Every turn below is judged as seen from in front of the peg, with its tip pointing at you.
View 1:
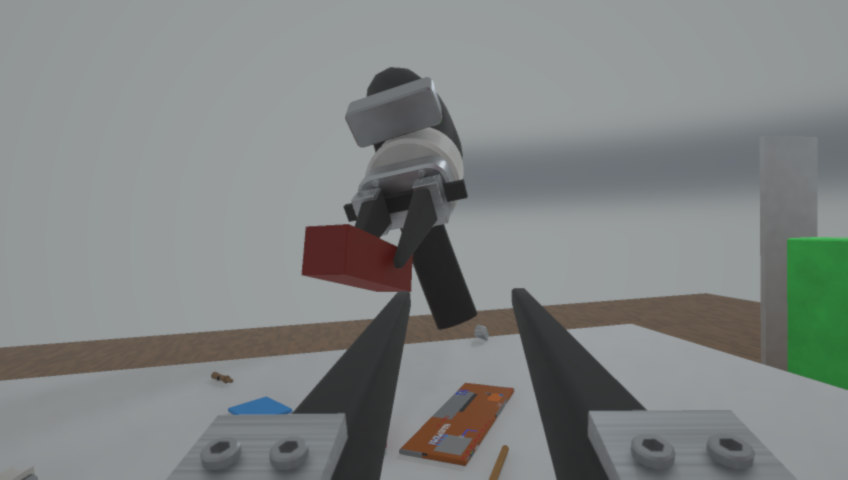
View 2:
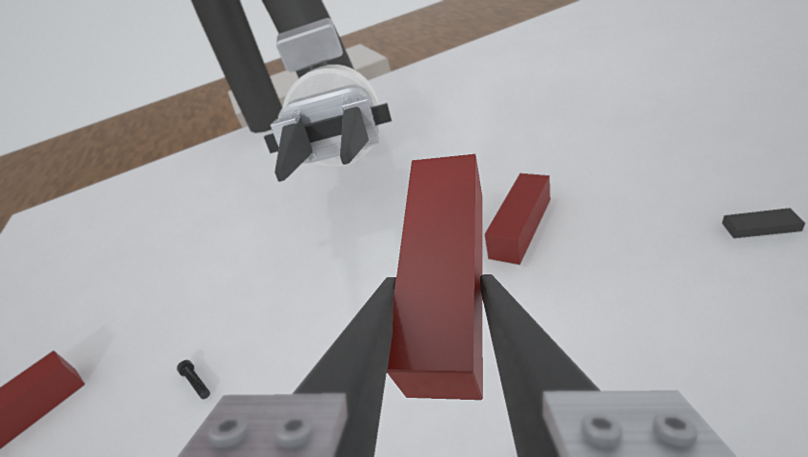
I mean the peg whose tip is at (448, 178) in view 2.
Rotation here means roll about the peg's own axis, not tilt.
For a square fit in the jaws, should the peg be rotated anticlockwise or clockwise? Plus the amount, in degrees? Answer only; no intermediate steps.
anticlockwise, 9°
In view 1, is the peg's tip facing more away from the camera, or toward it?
toward
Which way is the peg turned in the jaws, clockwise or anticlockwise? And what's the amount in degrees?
clockwise, 9°
